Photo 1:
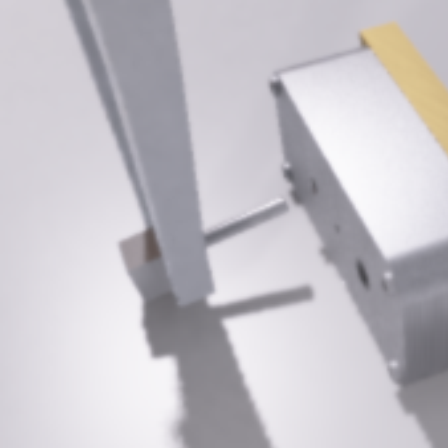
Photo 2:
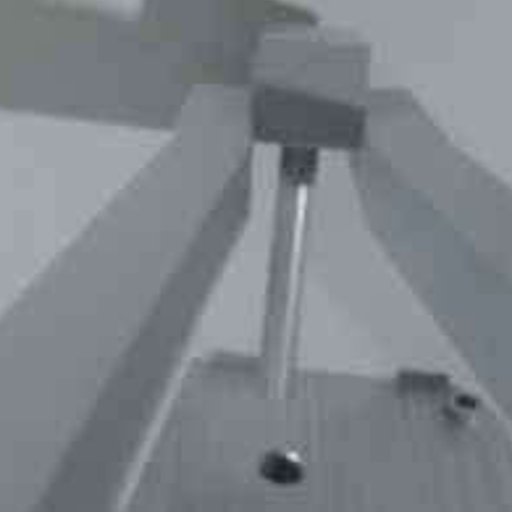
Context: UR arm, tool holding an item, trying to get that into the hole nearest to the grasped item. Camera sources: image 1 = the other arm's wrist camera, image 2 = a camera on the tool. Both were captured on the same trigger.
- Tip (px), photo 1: [286, 203]
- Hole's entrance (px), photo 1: [313, 186]
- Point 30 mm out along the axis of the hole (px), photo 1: [204, 220]
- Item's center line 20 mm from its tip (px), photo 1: [216, 234]
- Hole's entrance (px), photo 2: [281, 467]
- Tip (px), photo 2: [273, 397]
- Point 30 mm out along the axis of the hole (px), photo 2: [307, 239]
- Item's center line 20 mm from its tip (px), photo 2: [291, 233]
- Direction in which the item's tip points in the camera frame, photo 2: [-0.10, 0.99, 0.09]
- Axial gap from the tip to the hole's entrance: 8.4 mm
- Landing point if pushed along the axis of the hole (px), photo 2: [267, 458]
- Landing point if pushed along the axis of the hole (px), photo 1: [316, 194]

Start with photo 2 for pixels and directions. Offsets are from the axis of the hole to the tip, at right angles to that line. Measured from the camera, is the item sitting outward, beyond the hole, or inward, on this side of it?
Outward

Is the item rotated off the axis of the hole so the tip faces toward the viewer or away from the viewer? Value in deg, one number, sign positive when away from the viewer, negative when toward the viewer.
-9.4

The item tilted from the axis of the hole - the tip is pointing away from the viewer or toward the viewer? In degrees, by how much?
Toward, 9.4 degrees

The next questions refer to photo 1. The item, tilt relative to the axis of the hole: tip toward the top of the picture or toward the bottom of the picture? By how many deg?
Up, 6.6 degrees

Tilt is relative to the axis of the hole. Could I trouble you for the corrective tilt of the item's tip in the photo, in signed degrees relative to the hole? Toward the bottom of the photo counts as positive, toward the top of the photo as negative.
+6.6°
